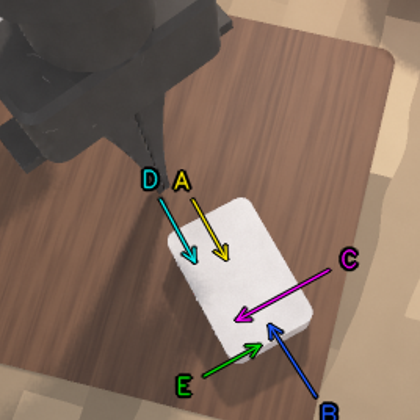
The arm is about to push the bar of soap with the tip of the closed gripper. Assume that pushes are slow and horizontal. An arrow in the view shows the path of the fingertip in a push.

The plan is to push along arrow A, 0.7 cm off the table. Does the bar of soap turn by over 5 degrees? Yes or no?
No
